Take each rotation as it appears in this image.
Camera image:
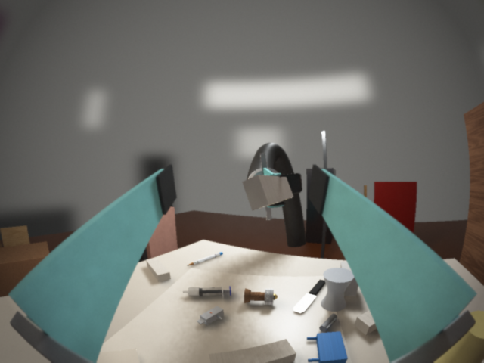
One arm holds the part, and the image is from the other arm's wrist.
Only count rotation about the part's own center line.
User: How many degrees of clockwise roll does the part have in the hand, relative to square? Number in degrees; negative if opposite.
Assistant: -17
